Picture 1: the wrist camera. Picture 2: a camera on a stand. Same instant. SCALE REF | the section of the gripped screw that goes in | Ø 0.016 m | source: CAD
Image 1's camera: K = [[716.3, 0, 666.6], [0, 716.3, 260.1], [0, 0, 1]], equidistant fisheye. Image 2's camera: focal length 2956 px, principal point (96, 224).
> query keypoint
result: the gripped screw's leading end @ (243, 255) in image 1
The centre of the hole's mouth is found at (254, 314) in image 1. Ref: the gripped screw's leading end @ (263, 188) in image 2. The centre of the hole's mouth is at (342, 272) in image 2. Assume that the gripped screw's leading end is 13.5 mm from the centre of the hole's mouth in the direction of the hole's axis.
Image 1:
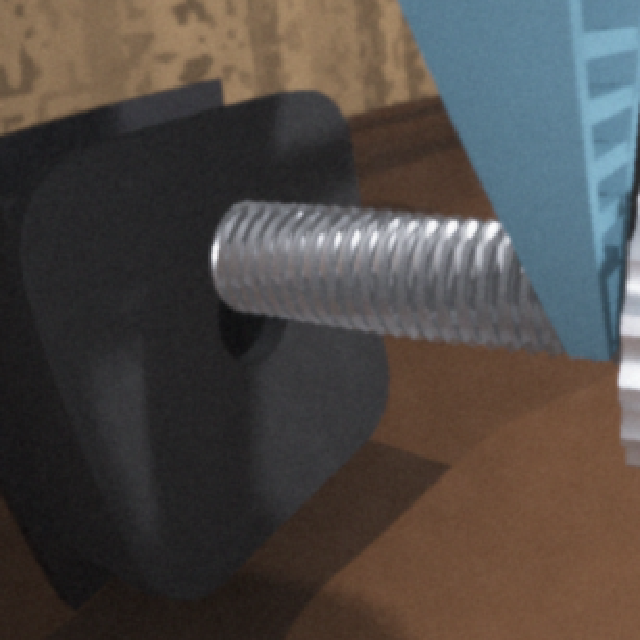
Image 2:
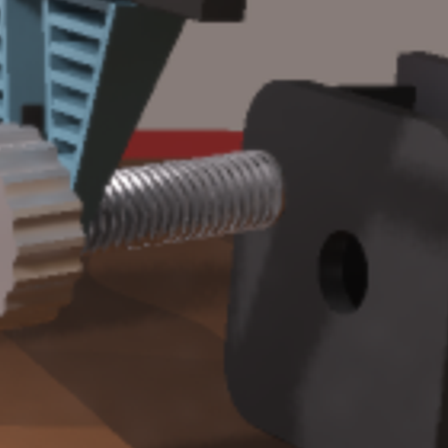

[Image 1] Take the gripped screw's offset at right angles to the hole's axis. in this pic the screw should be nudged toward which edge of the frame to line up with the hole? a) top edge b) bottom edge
b
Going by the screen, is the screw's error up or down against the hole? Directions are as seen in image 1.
The error is up on the screen.
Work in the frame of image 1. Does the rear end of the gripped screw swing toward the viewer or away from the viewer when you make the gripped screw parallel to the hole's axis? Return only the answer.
toward
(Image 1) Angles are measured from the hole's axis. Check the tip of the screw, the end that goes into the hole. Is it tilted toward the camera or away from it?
Toward the camera
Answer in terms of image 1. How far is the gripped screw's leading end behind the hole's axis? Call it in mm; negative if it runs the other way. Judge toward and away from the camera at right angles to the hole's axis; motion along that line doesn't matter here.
-16.7
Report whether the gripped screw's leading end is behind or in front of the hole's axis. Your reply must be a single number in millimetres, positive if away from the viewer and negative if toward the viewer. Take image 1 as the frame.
-16.7
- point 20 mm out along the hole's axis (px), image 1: (341, 328)
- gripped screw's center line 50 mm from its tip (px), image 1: (579, 293)
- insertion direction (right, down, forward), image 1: [-0.97, -0.07, 0.23]
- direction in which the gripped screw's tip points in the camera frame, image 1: [-0.99, -0.09, 0.12]
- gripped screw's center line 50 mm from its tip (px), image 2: (61, 218)
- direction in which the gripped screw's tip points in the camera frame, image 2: [0.80, -0.12, 0.59]
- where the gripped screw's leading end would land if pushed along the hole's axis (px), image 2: (318, 186)
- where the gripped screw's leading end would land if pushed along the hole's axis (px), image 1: (188, 249)
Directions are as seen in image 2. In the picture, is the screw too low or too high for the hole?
It's too high in the picture.
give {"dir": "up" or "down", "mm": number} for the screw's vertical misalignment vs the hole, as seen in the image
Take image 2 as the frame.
{"dir": "up", "mm": 17.6}
